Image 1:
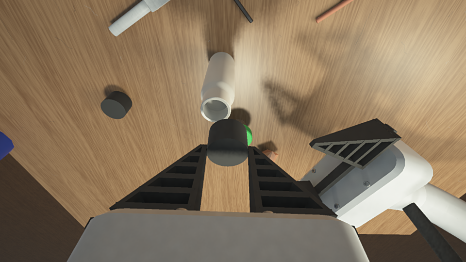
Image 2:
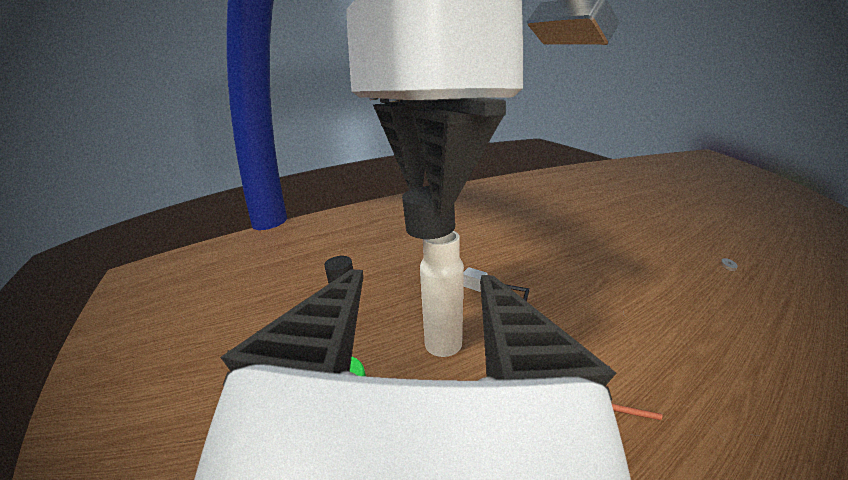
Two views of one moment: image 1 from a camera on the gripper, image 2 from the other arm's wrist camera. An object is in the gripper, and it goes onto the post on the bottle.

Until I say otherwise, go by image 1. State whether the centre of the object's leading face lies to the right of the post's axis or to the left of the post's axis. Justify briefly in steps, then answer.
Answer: Leading end at x=228, y=133, post at x=215, y=110
Gap along the axis ≈ 12.5 mm
Pushed straight on, it lands at x=228, y=123
Its miss has a component of 13.9 px right
Scale that way ≈ 1.3 px/mm
Offset = 13.9 / 1.3 = 10.7 mm
Answer: Right
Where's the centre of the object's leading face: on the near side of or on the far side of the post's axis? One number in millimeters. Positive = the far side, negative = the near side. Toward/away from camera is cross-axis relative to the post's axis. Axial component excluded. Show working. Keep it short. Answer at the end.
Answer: Image 1: leading end at x=228, y=133, post at x=215, y=110
Image 2: leading end at x=430, y=227, post at x=440, y=236
Let g be the gap along the axis, d the offset away from image 1's camera, and s the offset to the right in image 1
s ≈ 10.7 mm
In image 1 it looks 15.1 mm out along the axis: 0.56 g + 0.83 d - 0.05 s = 15.1
In image 2 it looks 5.1 mm out along the axis: 0.9 g - 0.17 d - 0.41 s = 5.1
Solving: g = 12.5 mm, d = 10.4 mm
Answer: +10.4
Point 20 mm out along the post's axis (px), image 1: x=213, y=127
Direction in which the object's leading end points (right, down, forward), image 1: [0.00, -0.67, 0.74]
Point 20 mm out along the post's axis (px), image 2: x=440, y=206
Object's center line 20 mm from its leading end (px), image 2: x=428, y=194
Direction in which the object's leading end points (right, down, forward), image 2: [0.07, 0.86, 0.50]
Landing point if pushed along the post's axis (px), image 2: x=431, y=247
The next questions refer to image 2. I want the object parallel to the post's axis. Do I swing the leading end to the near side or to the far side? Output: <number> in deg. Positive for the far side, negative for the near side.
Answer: -2
